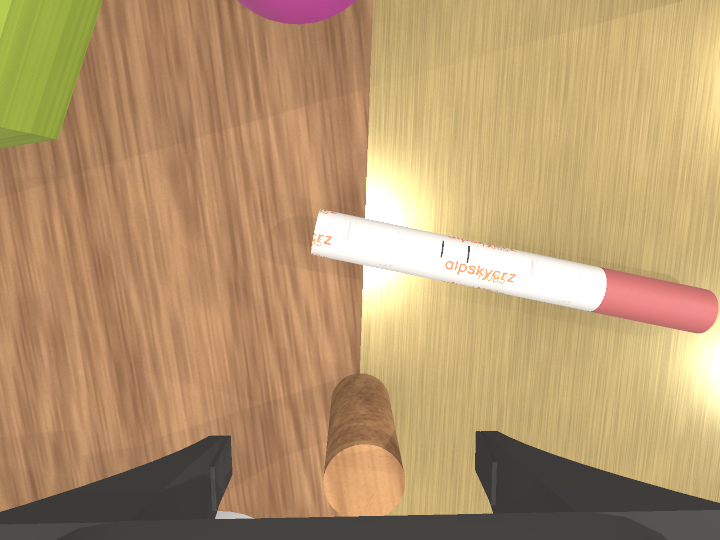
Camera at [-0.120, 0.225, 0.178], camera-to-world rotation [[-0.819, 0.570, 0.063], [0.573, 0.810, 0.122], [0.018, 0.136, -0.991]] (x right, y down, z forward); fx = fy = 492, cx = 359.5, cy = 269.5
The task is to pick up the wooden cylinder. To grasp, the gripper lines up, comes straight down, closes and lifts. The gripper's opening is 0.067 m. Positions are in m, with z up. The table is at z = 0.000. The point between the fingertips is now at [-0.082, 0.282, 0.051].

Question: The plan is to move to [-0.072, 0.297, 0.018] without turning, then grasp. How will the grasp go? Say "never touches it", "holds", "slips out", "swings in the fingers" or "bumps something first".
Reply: holds
